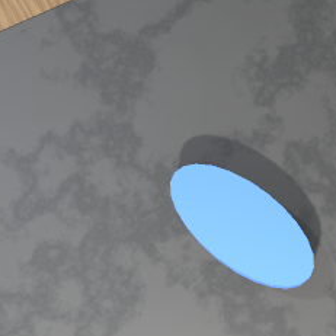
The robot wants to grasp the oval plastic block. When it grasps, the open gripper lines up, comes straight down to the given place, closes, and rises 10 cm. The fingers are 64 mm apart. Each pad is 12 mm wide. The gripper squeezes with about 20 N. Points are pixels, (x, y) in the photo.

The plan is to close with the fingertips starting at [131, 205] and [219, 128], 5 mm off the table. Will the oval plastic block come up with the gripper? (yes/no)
no
